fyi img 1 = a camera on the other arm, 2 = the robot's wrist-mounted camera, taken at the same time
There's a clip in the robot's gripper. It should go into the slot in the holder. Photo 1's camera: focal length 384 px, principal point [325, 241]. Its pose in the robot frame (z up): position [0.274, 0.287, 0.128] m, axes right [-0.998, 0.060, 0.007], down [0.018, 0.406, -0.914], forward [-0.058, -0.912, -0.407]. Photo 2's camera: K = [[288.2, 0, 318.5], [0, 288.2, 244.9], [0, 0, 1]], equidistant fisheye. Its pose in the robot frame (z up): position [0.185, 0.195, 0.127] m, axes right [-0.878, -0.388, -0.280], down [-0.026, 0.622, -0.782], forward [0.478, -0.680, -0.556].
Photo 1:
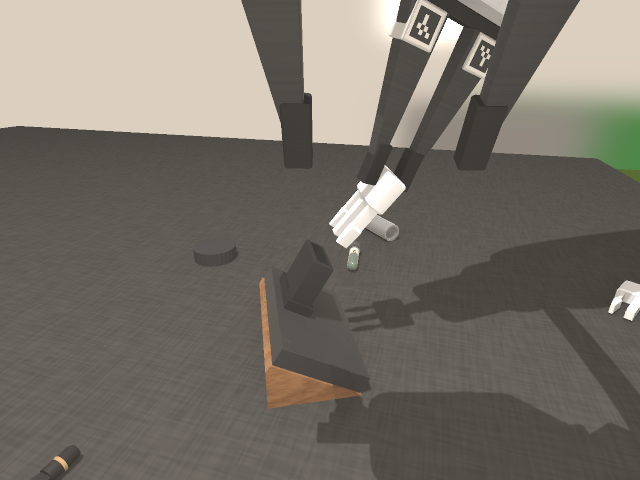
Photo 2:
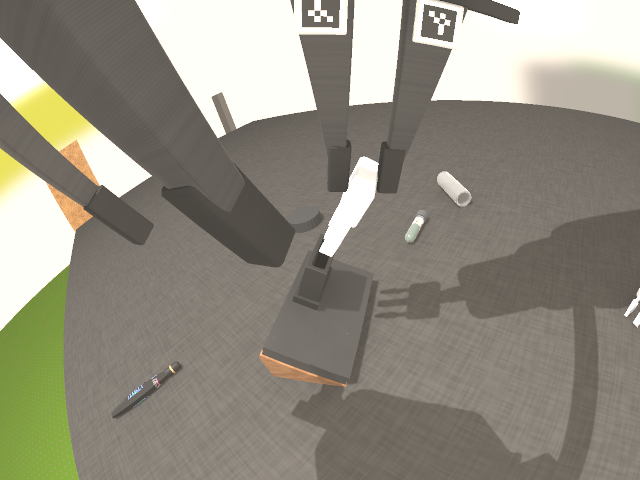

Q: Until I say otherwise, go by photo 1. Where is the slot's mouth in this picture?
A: [319, 253]

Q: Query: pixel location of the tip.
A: [337, 235]

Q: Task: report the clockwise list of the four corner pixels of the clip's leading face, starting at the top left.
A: [329, 222], [338, 228], [346, 248], [336, 242]

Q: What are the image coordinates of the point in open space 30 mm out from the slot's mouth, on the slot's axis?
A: [345, 211]

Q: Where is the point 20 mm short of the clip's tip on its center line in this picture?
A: [360, 209]

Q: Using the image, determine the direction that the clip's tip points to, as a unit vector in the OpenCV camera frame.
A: [-0.63, 0.72, 0.29]

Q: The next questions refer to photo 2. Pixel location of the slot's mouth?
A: [323, 252]

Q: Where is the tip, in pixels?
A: [330, 238]

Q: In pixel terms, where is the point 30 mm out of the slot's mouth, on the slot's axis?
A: [336, 213]

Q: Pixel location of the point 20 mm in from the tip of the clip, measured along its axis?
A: [344, 214]

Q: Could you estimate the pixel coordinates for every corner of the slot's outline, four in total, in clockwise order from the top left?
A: [323, 236], [335, 241], [324, 269], [310, 264]

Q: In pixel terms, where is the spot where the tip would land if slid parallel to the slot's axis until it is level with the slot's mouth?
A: [323, 259]

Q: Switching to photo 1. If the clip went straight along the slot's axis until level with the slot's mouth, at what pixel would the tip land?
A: [323, 258]

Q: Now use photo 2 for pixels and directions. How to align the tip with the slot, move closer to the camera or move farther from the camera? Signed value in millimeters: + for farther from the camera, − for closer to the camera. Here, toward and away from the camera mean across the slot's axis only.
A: 5.6

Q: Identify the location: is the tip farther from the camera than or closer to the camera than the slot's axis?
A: closer

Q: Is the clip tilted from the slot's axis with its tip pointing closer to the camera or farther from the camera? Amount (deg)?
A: 6° farther

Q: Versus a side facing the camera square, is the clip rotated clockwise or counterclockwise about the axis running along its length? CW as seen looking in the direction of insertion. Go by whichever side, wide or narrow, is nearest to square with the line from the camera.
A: counterclockwise

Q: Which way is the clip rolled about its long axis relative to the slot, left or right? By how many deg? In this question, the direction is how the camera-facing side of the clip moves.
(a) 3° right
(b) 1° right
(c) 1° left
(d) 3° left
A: a

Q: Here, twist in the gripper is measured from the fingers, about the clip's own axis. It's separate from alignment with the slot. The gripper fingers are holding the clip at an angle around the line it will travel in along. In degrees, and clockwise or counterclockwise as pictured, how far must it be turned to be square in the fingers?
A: 15 degrees, counterclockwise

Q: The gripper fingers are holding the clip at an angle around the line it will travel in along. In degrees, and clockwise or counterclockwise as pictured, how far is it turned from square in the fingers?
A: 15 degrees, clockwise

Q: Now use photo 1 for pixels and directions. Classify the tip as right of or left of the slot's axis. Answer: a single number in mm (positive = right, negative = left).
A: 3.4

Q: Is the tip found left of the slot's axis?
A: no

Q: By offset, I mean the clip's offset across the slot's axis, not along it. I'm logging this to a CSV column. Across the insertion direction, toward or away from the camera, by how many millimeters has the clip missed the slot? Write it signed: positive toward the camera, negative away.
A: 4.6

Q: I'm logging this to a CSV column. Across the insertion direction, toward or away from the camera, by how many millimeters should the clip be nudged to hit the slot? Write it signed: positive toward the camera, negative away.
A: -4.6
